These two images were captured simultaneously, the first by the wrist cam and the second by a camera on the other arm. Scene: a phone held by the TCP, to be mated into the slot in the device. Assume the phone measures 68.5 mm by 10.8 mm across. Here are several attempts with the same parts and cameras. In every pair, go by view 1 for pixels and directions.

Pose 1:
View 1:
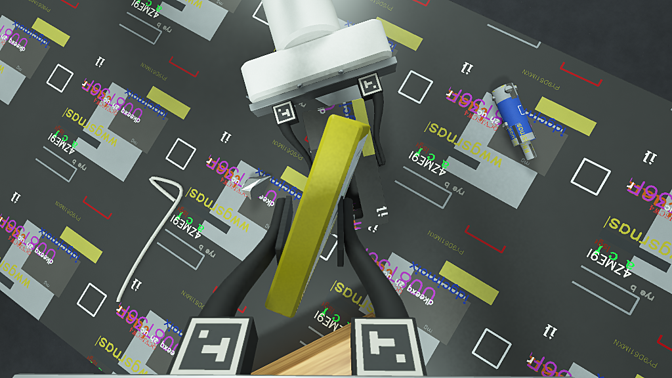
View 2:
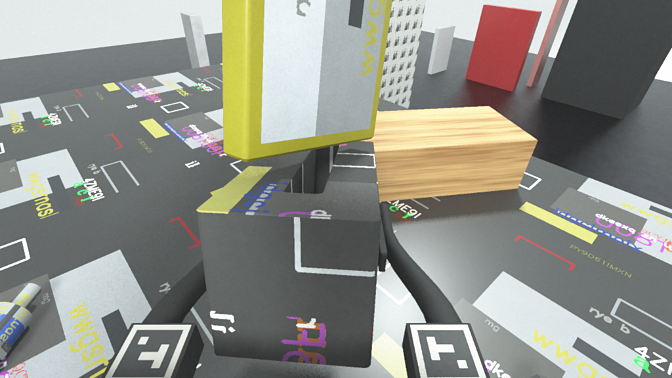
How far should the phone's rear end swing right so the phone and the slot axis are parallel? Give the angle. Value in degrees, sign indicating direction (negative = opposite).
4

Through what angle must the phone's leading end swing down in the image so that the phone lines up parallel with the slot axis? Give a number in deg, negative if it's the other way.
1

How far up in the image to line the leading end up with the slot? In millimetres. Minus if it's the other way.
-4.5
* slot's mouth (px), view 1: [346, 174]

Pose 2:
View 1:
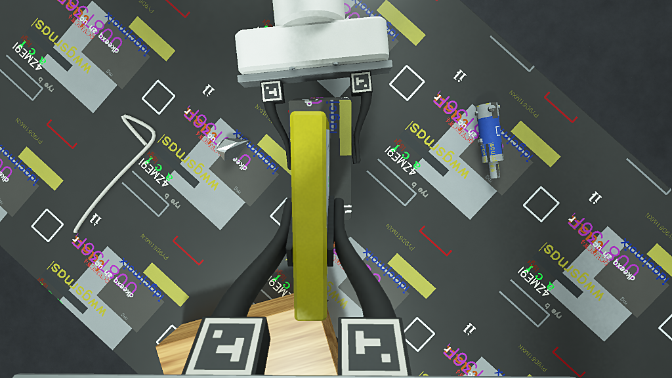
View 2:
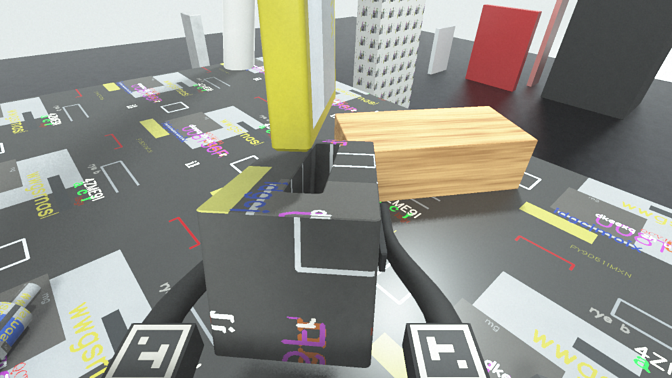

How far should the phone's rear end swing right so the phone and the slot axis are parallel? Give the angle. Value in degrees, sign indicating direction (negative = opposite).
-1

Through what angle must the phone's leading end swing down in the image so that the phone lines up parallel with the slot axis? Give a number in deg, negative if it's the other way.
-7

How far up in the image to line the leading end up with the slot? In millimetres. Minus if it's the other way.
-2.4
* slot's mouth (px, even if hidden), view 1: [320, 168]

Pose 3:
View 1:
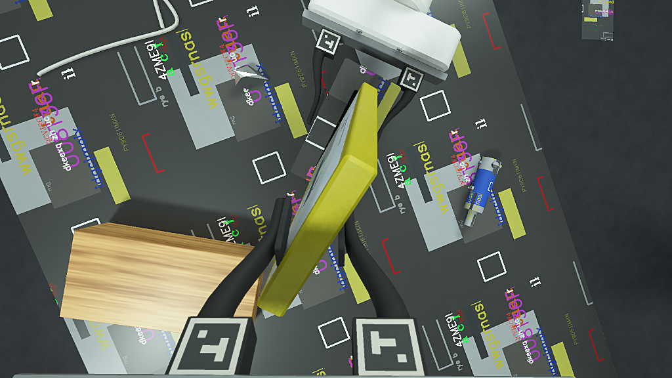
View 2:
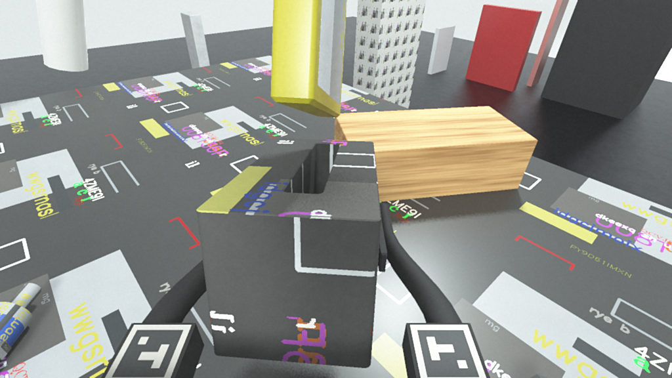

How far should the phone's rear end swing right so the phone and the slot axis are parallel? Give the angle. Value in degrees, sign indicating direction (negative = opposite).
6

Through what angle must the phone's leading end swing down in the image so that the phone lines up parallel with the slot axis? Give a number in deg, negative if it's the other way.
8

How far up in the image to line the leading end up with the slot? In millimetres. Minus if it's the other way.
-6.4
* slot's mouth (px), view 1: [339, 135]

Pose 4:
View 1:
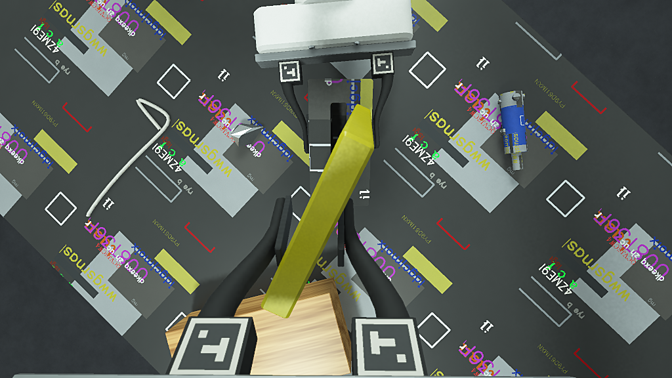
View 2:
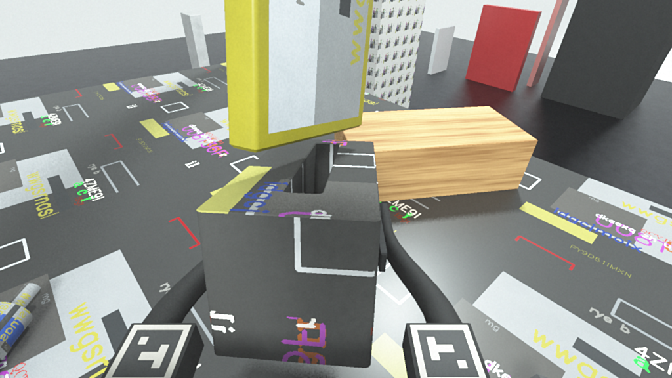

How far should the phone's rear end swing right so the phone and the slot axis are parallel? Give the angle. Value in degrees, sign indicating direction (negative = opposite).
3

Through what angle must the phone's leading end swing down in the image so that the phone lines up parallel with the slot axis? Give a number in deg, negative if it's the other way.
0

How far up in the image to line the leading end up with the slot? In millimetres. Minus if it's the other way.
-1.6
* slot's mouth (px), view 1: [338, 151]

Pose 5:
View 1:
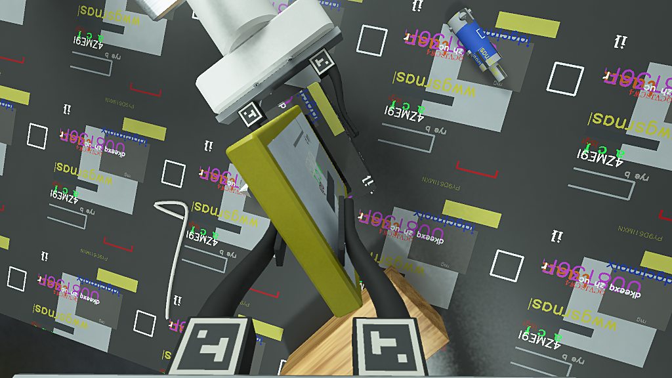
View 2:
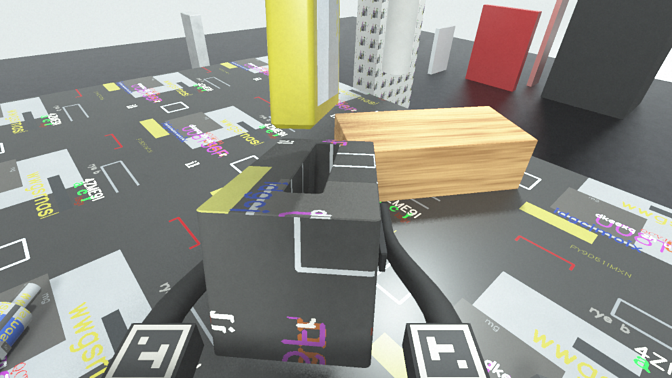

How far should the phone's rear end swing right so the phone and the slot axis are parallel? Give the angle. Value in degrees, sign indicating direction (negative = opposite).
-1

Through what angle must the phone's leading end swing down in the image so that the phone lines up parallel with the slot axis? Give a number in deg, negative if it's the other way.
0

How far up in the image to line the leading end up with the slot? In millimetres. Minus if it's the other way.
-8.3
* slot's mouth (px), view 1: [324, 157]

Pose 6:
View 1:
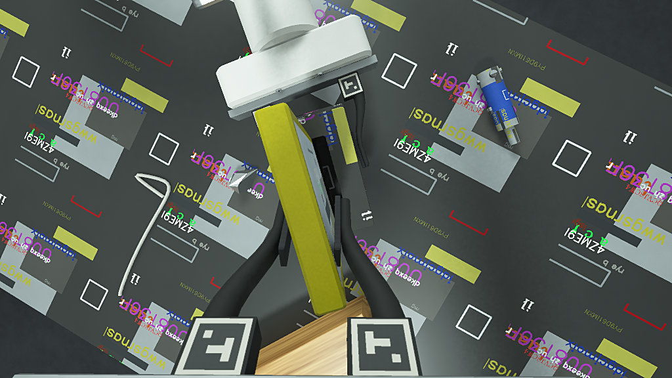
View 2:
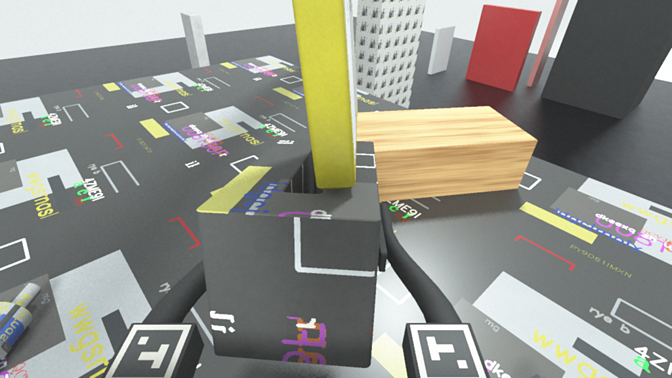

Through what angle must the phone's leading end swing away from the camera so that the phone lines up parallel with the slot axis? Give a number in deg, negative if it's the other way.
-13
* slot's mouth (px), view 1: [330, 182]
